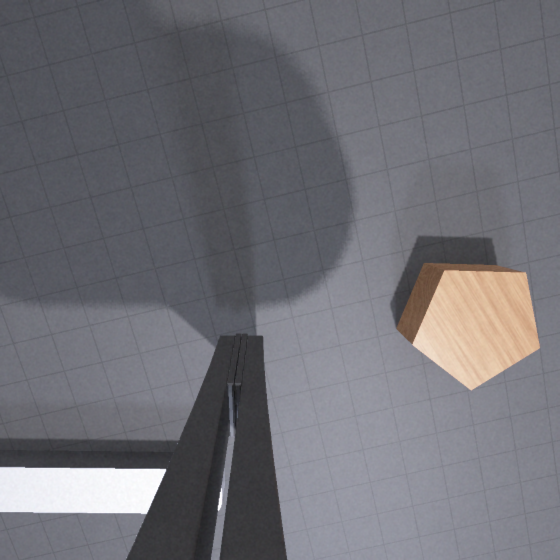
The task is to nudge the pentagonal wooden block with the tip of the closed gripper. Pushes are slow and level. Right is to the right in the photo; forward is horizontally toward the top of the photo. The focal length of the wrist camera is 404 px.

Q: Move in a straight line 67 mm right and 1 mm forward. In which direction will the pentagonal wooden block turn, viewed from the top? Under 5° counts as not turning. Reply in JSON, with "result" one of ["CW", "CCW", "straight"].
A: {"result": "CCW"}

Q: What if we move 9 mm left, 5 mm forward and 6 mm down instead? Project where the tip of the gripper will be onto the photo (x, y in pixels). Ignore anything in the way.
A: (215, 336)

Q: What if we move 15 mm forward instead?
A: (241, 312)

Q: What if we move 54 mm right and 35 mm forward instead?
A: (414, 249)
